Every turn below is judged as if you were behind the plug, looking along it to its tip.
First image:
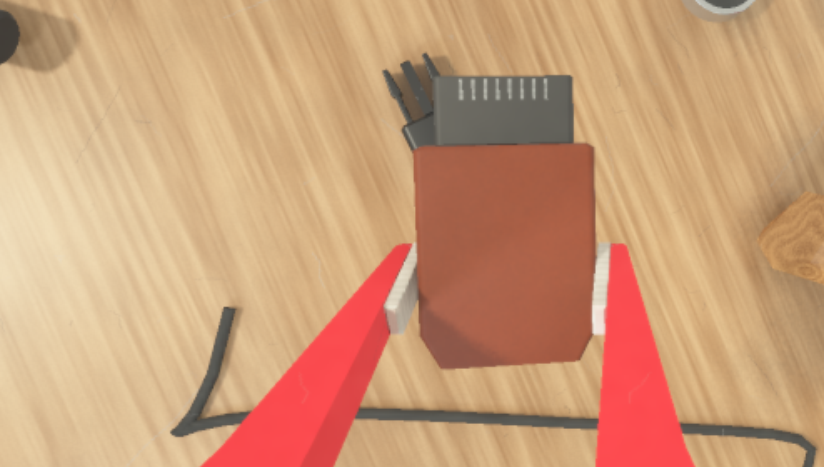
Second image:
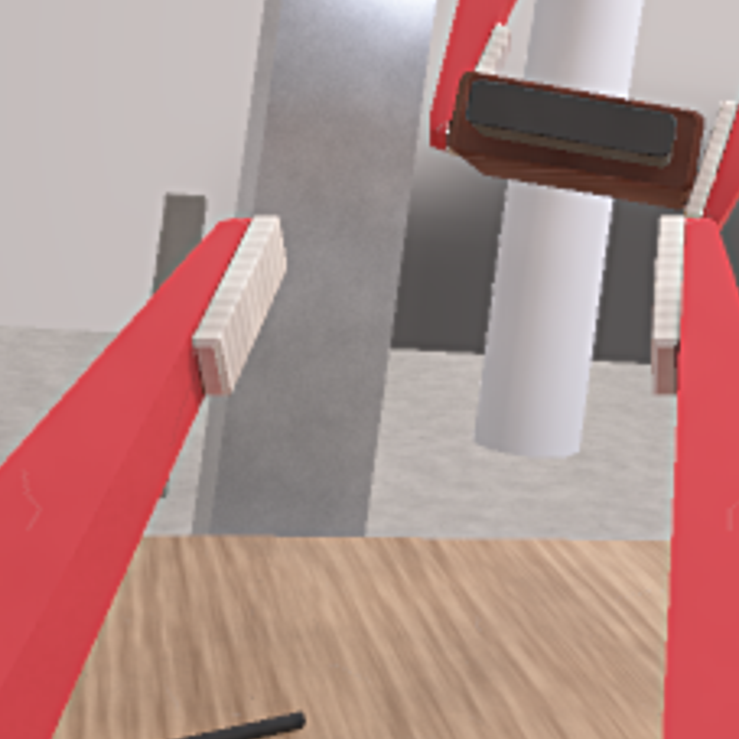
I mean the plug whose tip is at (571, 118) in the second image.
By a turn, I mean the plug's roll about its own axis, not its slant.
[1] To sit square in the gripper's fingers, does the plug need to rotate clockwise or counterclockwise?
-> Counterclockwise

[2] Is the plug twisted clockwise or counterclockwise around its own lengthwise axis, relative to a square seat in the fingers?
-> Clockwise
